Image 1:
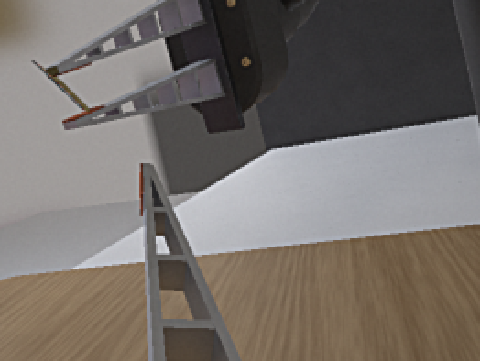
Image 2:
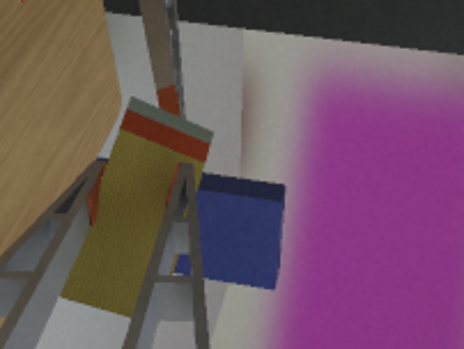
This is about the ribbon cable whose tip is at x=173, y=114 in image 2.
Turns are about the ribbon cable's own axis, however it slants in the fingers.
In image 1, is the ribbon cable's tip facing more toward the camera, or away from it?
Toward
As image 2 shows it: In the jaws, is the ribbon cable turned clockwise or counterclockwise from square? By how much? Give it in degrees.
29 deg clockwise
